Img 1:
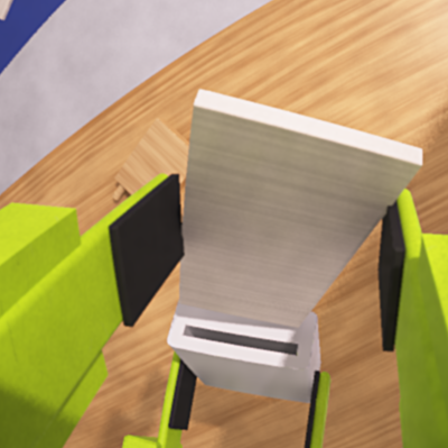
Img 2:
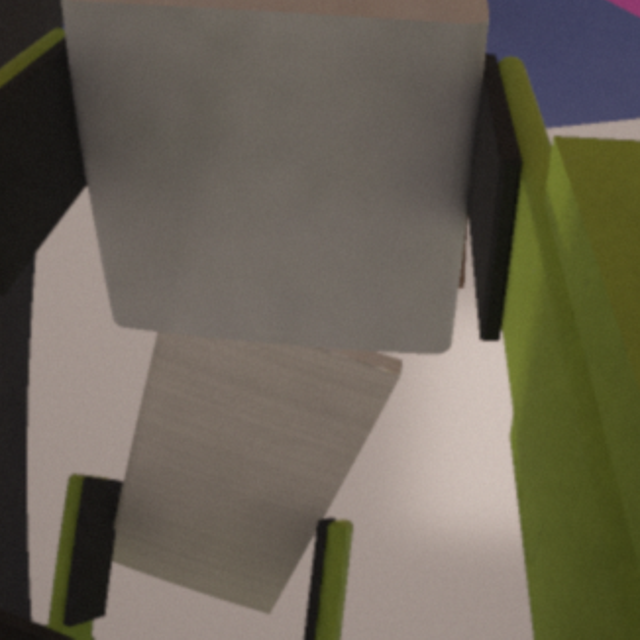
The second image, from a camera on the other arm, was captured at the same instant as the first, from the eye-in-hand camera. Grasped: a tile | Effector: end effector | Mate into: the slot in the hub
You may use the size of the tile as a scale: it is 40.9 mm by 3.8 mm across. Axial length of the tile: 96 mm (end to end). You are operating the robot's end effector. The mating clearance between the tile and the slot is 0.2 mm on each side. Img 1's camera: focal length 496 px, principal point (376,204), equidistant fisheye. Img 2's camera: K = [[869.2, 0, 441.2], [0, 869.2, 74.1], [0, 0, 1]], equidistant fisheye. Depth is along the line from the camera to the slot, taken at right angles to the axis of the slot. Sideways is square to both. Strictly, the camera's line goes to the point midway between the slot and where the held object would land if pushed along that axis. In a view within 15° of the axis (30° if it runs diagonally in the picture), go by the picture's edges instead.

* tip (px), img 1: (239,311)
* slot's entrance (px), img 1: (239,339)
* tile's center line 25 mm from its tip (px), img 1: (250,283)
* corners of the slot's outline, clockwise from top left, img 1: (185,324), (298,343), (296,355), (182,335)
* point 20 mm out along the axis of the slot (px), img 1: (228,317)
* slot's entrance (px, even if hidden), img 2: (281,312)
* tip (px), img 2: (286,328)
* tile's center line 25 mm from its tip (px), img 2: (252,417)
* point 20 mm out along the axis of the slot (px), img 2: (286,397)
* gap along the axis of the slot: 10 mm
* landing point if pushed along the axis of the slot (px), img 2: (284,283)
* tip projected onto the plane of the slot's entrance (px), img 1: (244,322)
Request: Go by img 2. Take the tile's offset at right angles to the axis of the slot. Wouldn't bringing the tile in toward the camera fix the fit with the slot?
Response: Yes
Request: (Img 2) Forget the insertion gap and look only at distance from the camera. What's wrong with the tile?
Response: Too far from the camera.
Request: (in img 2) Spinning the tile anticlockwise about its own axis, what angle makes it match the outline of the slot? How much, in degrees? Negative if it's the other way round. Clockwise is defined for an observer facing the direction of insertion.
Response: -4.0
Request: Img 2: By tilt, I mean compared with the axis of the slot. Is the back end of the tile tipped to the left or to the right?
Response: left
